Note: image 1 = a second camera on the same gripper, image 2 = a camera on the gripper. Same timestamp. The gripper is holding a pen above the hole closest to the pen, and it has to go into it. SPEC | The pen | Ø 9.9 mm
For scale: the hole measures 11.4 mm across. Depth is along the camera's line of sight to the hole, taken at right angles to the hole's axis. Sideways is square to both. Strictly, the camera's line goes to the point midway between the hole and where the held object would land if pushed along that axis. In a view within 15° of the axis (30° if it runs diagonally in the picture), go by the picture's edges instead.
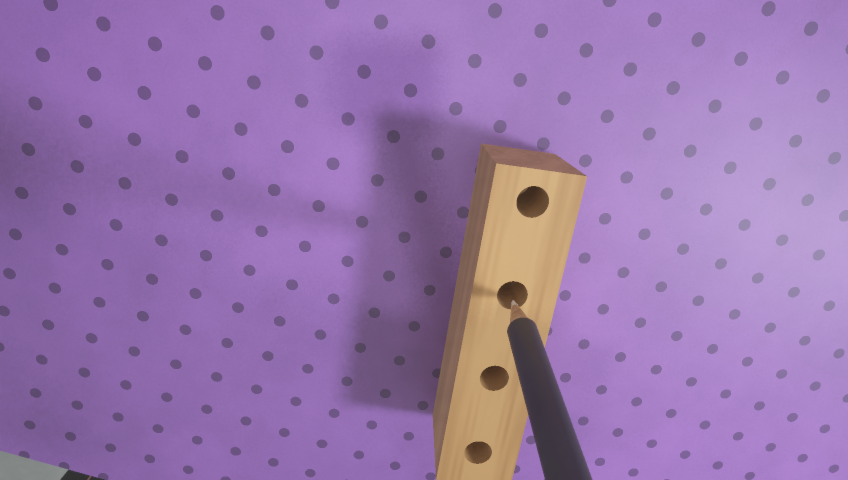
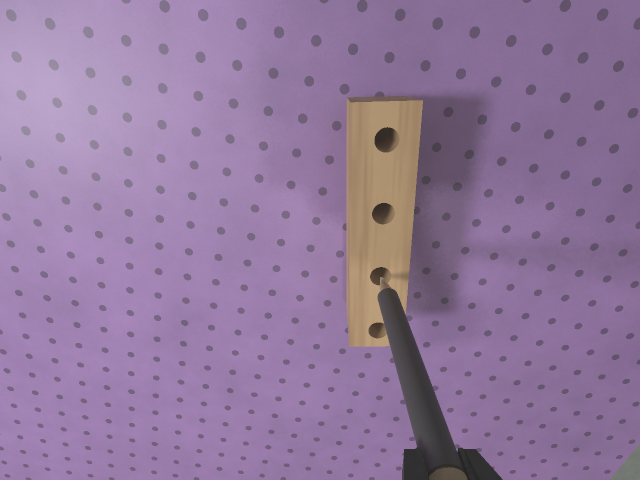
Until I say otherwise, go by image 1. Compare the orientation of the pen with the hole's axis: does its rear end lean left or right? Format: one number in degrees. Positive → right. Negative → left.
-2.3

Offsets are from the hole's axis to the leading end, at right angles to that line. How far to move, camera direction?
1 mm toward the camera.

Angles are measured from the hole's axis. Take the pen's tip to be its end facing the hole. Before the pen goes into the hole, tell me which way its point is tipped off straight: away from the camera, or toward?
Toward

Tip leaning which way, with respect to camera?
Toward the camera.
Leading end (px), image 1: (513, 301)
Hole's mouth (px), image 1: (512, 295)
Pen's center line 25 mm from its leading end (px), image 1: (524, 338)
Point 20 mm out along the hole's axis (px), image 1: (522, 321)
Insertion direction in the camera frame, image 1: [-0.02, -0.33, 0.94]
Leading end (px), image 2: (381, 277)
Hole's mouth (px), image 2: (380, 276)
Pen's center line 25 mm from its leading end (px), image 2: (389, 302)
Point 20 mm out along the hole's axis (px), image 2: (385, 296)
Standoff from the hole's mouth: 3 mm
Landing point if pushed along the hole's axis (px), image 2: (380, 274)
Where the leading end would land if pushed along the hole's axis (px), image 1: (511, 297)

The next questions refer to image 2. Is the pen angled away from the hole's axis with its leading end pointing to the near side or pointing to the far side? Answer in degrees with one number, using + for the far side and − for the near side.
2.2

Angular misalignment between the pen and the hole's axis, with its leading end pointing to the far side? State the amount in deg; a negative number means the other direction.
2.2
